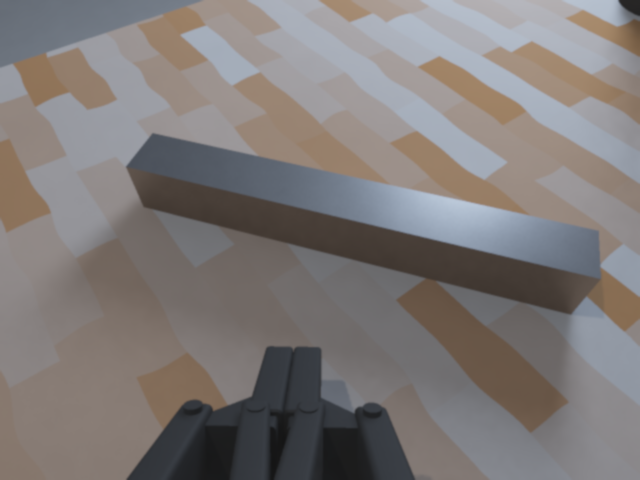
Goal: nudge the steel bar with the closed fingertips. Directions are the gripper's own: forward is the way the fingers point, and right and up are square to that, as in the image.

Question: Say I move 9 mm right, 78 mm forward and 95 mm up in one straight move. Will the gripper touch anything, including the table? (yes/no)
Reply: yes

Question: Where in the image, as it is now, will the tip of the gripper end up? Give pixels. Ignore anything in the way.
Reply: (325, 89)
